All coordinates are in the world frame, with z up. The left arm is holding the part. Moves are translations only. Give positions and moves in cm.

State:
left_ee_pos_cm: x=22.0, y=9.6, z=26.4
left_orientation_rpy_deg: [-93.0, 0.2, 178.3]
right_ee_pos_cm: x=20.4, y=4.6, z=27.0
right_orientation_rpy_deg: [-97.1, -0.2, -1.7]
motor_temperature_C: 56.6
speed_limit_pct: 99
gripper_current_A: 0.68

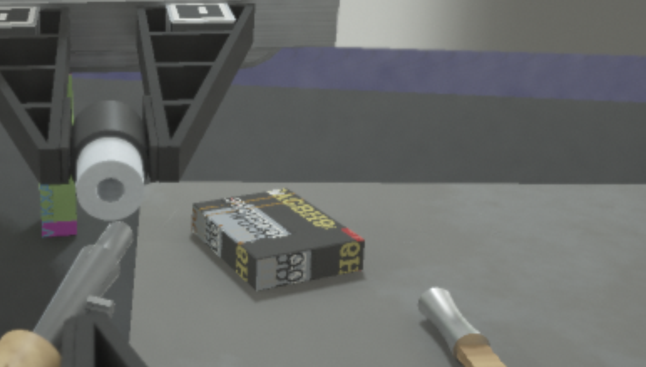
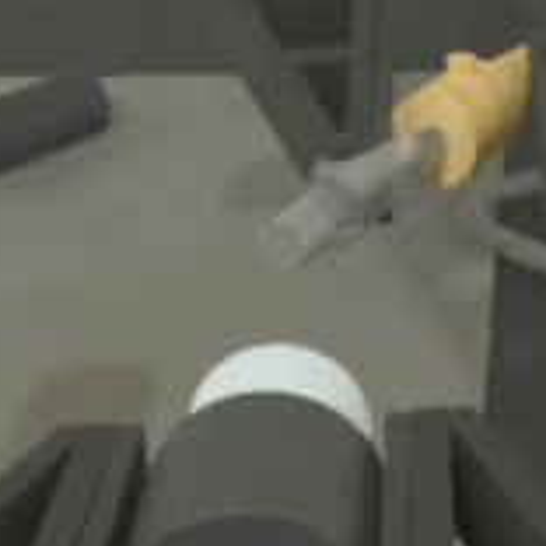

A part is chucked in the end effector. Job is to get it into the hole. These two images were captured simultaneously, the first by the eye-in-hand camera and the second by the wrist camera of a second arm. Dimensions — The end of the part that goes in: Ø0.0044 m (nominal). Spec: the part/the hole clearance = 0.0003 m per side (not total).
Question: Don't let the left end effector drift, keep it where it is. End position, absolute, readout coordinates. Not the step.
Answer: x=22.0, y=9.6, z=26.4
